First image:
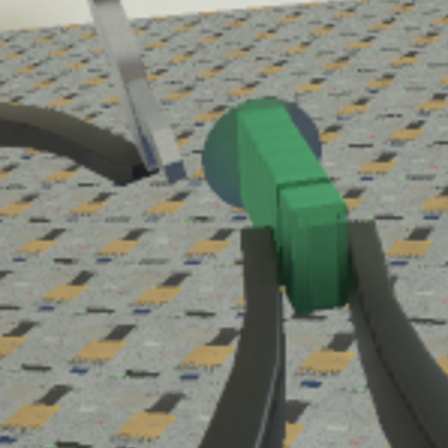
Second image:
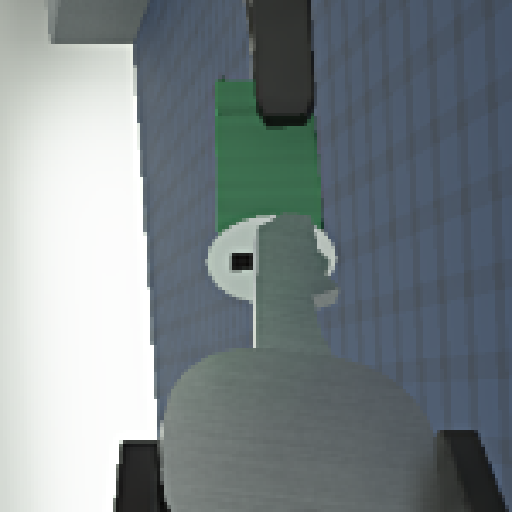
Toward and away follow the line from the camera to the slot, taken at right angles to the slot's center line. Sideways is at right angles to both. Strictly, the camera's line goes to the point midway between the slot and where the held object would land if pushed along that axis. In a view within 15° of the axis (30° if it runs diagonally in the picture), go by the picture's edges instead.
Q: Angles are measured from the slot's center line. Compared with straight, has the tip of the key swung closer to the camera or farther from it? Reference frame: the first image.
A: farther
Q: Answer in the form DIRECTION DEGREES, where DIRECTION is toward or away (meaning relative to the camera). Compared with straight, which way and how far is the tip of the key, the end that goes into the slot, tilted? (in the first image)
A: away 3
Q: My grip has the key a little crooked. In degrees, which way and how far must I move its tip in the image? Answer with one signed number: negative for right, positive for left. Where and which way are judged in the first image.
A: 2°
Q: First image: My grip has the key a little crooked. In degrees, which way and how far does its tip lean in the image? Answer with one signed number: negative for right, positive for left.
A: -2°
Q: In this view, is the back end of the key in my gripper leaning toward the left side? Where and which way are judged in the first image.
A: Yes
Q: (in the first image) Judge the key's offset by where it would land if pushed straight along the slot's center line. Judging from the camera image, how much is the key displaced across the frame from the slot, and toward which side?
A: 10 mm toward the left
